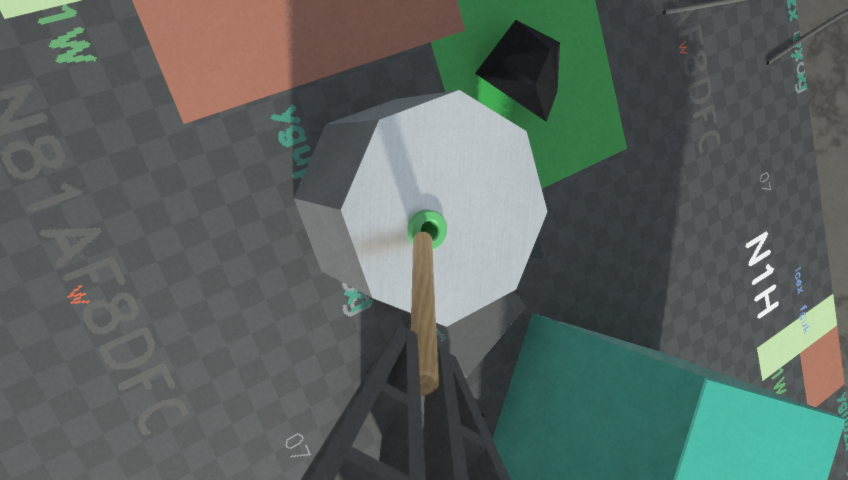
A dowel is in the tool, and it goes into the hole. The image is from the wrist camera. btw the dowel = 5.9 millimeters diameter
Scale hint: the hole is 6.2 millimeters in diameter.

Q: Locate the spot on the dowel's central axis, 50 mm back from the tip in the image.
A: [423, 323]

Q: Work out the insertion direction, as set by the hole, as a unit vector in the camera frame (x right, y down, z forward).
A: [-0.46, -0.13, 0.88]

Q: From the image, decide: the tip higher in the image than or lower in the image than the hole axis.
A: lower

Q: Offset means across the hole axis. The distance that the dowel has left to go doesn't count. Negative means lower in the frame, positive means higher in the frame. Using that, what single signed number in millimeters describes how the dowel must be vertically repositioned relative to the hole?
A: +3.4 mm

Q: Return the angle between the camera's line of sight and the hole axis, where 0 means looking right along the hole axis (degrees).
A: 29.1°

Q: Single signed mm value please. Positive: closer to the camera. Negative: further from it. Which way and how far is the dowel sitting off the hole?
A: 2.5

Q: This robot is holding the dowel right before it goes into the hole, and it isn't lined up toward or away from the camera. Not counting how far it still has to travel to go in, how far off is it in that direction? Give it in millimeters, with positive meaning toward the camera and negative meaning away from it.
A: +2.5 mm

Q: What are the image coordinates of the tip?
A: [422, 240]

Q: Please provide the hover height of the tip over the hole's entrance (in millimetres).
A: 1.4 mm

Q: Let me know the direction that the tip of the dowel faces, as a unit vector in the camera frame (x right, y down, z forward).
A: [-0.01, -0.39, 0.92]

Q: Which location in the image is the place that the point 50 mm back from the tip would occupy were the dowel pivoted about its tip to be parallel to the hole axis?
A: [519, 267]

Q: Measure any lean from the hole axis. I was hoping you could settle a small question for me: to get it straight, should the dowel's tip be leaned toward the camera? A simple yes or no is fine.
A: Yes

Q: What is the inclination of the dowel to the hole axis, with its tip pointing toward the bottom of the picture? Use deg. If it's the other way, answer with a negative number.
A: -21.7

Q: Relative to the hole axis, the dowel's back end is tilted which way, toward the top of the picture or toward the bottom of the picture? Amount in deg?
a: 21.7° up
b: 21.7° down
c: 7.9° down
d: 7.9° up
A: b

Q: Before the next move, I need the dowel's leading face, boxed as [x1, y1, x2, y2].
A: [414, 232, 430, 247]

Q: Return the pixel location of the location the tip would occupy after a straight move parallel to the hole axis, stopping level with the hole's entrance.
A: [420, 239]
